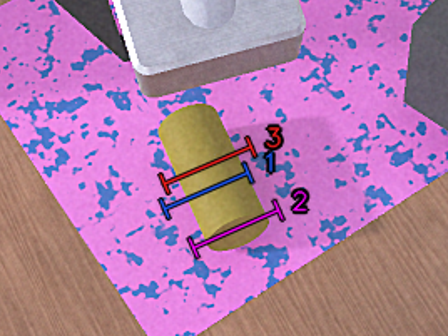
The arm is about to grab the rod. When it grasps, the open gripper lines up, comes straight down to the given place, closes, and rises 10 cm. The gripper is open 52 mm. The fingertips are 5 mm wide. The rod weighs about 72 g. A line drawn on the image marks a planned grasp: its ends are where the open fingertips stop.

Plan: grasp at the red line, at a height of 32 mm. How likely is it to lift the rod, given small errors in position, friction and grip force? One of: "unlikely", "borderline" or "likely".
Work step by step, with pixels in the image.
Open fingertips: [164, 183] and [251, 146]
Way in: clear.
The fingers overlap it by 4 mm from their tips.
They meet a corner or a slope.
That's too steep for friction to hold.
Answer: unlikely
